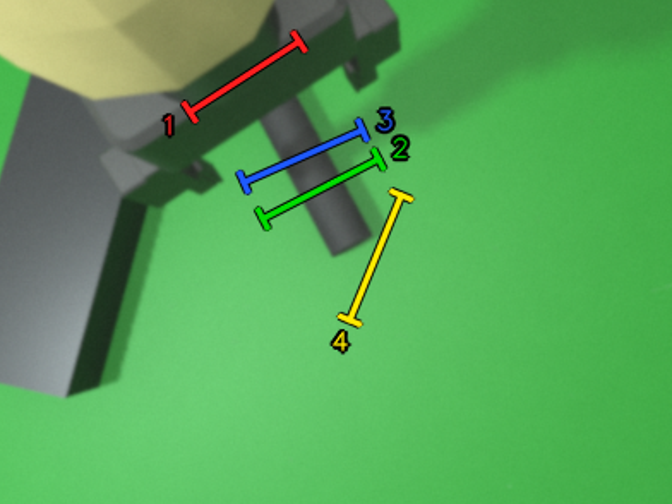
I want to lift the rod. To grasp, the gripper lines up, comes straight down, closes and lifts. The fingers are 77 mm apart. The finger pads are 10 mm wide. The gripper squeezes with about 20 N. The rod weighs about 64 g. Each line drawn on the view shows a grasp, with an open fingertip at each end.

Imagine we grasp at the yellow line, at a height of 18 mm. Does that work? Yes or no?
No
